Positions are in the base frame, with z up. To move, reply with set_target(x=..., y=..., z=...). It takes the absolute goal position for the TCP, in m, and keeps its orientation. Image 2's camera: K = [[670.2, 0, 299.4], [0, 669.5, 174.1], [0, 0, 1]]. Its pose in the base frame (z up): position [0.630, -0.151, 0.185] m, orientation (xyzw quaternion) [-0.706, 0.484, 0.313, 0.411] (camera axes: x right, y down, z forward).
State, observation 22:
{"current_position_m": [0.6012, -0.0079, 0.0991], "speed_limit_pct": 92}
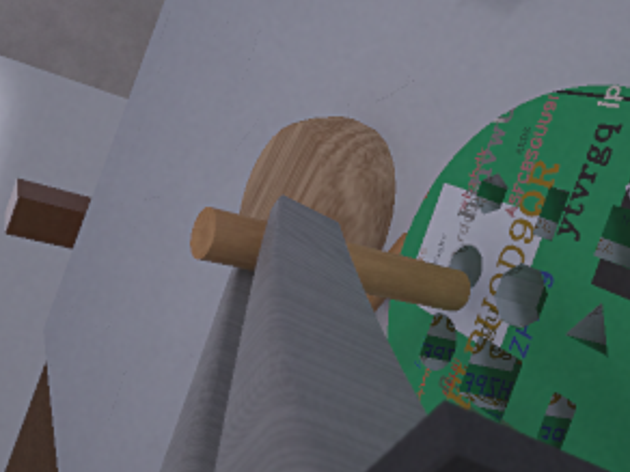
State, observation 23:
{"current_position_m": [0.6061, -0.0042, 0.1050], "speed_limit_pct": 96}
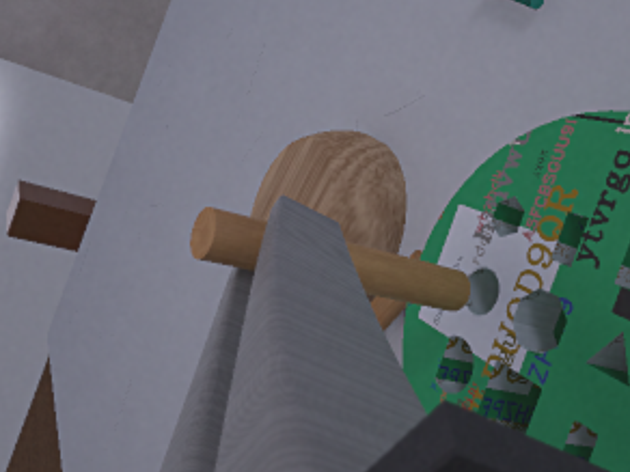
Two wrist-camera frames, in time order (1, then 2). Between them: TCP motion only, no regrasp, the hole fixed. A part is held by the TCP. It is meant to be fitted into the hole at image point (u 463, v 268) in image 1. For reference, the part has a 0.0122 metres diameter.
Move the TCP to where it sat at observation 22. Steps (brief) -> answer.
Now at [0.6061, -0.0042, 0.1050]
Move by [-0.0049, -0.0037, -0.0059]
x: 0.6061 - 0.0049 = 0.6012
y: -0.0042 - 0.0037 = -0.0079
z: 0.1050 - 0.0059 = 0.0991
Answer: set_target(x=0.6012, y=-0.0079, z=0.0991)
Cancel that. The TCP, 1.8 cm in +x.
set_target(x=0.6241, y=-0.0042, z=0.1050)
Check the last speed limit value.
96%
